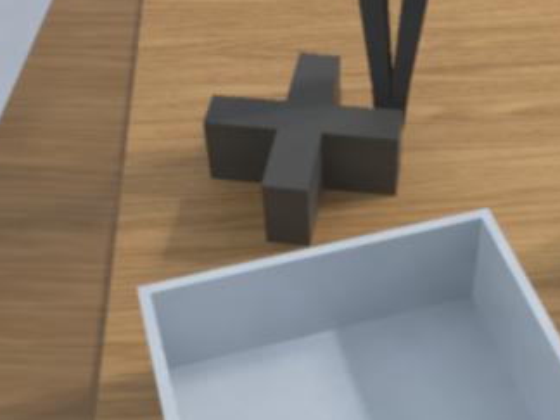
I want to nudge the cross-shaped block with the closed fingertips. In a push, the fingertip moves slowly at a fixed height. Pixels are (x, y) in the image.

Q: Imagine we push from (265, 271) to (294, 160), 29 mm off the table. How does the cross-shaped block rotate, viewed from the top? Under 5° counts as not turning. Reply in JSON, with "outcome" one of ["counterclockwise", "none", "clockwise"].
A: {"outcome": "none"}

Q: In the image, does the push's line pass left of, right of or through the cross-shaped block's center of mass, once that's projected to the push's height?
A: Through it

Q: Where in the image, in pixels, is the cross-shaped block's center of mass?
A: (304, 145)

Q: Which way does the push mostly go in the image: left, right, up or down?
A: up
